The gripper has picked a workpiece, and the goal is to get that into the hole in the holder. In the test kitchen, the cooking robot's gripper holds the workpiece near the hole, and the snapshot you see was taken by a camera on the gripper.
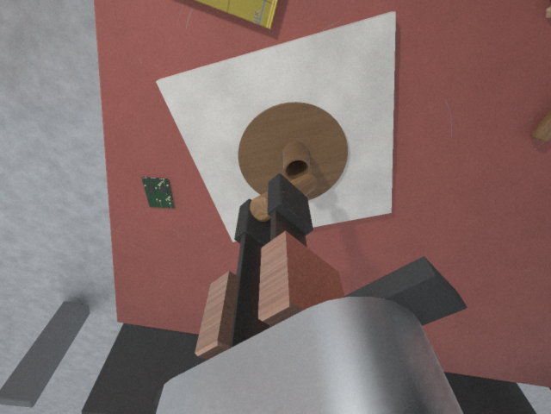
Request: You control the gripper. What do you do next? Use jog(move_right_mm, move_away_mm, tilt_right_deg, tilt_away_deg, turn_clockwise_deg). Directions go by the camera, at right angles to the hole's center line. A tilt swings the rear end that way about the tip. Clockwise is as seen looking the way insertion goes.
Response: jog(-8.1, -10.1, 22, 26, 0)
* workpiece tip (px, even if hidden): (309, 182)
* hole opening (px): (297, 170)
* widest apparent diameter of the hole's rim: 23 px
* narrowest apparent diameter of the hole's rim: 19 px
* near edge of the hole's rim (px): (295, 161)
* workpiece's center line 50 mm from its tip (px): (286, 195)
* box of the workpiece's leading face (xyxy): [302, 175, 315, 189]
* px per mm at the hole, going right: 1.1
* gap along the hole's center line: 0.0062 m
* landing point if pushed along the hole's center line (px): (308, 178)
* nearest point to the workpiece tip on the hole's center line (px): (298, 174)
